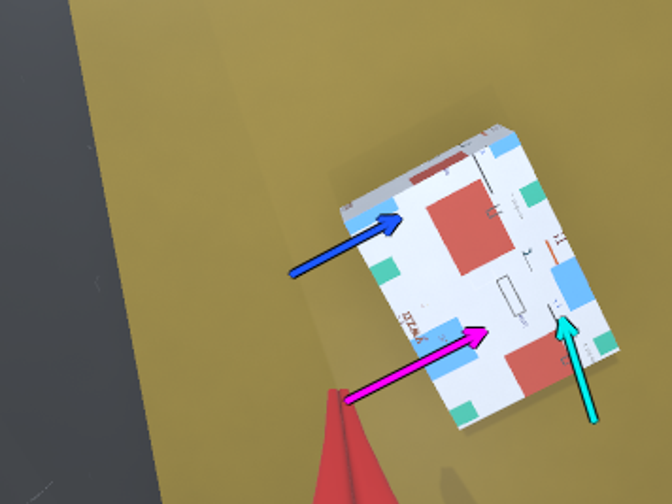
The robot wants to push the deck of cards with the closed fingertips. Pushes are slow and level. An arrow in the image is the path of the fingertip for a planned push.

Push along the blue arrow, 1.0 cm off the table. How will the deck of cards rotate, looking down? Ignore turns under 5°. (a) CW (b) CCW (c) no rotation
a
